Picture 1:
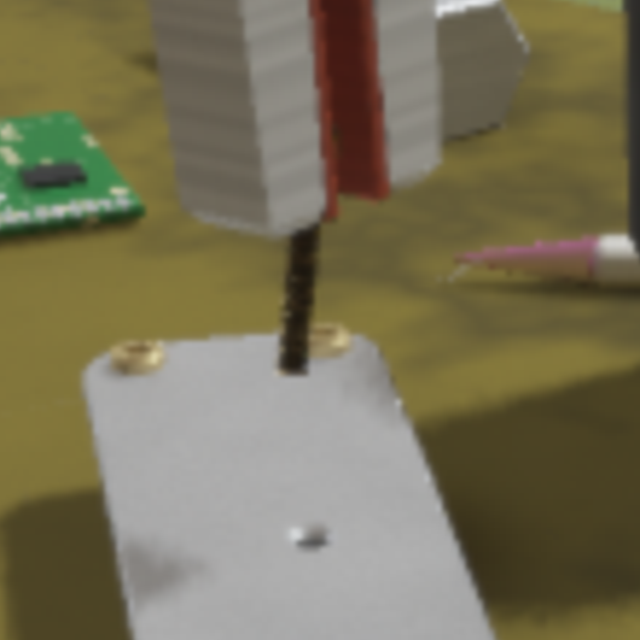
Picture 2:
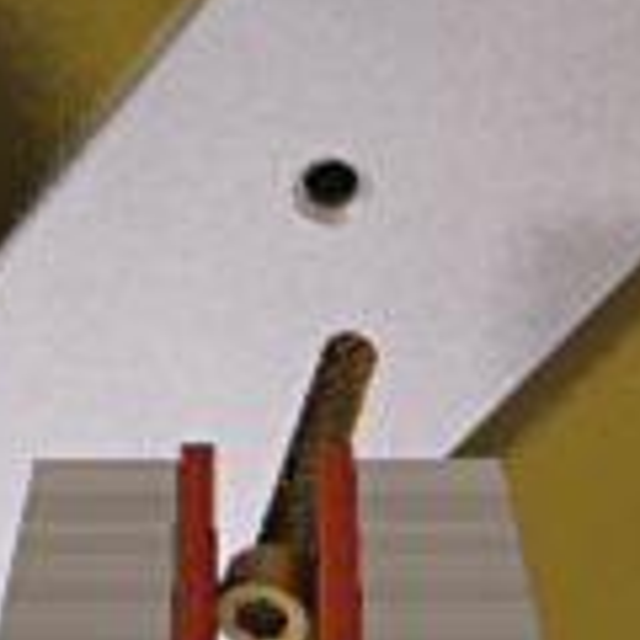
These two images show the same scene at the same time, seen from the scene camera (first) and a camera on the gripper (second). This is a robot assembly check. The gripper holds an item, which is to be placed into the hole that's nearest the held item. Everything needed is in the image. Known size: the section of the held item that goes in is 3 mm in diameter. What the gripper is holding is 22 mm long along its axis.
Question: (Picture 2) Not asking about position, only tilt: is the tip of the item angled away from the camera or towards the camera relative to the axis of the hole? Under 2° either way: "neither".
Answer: neither
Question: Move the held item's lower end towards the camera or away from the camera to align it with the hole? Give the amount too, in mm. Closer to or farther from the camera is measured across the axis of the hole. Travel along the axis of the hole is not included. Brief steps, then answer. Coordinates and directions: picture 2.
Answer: Picture 2: tip at x=350, y=353, hole at x=332, y=191
Picture 1: tip at x=291, y=373, hole at x=311, y=536
Let g be the gap along the axis, d the offset away from picture 2's camera, and s the offset to the right in picture 2
s ≈ 0.6 mm
In picture 2 it looks 8.4 mm out along the axis: 0.48 g + 0.88 d = 8.4
In picture 1 it looks 14.1 mm out along the axis: 0.91 g + 0.29 d - 0.31 s = 14.1
Solving: g = 15.3 mm, d = 1.2 mm
Answer: towards, 1.2 mm
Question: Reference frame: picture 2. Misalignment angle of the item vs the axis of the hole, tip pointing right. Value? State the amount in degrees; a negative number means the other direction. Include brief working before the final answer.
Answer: Tip at x=350, y=353
20 mm back along its center line: x=269, y=595
If it were straight, that would be at x=363, y=595
The difference has a component of 93.3 px left
At about 22.33 px/mm, that's 93.3 / 22.33 = 4.2 mm
Its tail end leans asin(4.2 / 20) = 12° that way, so its tip points right
Answer: 12
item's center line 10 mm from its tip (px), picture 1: x=301, y=260
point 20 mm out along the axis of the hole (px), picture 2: x=341, y=386
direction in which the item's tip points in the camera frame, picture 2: [0.21, -0.63, 0.74]
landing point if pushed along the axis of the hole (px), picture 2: x=342, y=206
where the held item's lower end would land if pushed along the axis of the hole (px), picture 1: x=298, y=536
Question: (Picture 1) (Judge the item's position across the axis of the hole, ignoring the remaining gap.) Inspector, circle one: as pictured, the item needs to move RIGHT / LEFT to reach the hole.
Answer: Right
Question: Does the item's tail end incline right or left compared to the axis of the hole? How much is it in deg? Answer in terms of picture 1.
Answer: right, 8°
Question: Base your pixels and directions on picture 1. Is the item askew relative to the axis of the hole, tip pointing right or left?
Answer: left
